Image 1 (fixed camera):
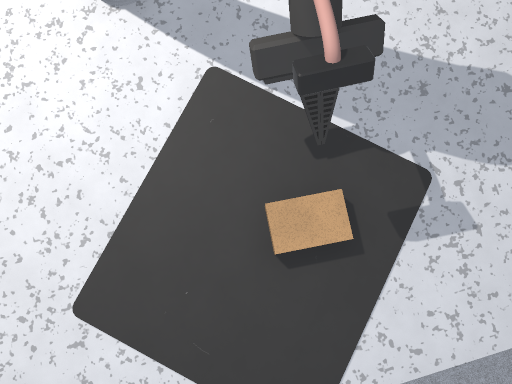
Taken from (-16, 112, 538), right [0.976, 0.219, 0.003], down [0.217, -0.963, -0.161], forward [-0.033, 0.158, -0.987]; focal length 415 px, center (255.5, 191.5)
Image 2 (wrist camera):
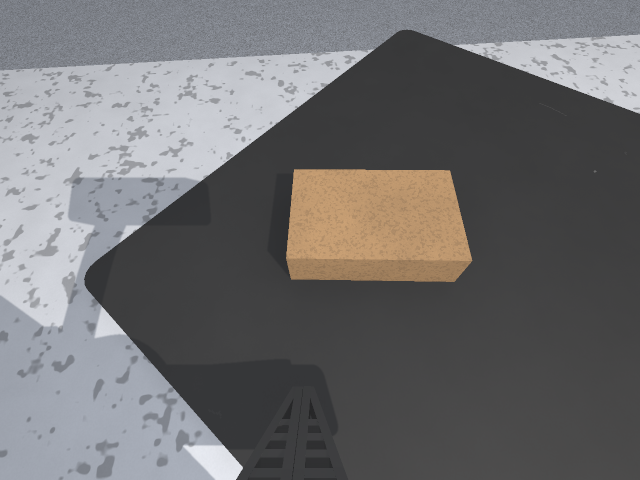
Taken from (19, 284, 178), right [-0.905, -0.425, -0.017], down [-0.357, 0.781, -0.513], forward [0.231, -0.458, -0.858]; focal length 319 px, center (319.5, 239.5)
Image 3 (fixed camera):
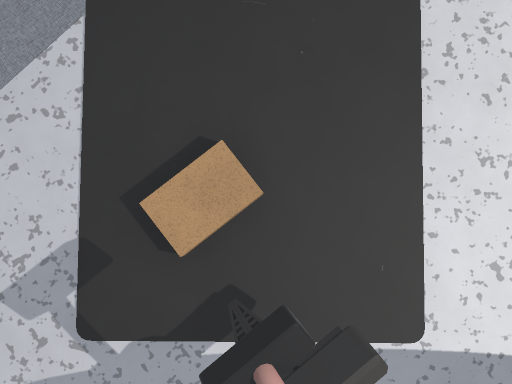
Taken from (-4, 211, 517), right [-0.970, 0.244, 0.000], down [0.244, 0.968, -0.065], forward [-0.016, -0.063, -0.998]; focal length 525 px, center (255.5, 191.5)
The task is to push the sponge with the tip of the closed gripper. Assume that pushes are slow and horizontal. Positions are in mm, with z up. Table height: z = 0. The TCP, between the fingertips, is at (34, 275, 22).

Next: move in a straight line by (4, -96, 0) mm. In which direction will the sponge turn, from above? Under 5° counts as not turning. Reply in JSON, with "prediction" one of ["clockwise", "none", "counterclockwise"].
{"prediction": "none"}

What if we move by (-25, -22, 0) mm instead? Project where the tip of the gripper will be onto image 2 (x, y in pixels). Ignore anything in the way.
(373, 368)

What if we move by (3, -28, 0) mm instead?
(324, 332)

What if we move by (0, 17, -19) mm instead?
(289, 432)

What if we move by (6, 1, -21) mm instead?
(294, 394)

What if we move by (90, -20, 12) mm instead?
(161, 267)

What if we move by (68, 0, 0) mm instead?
(179, 327)
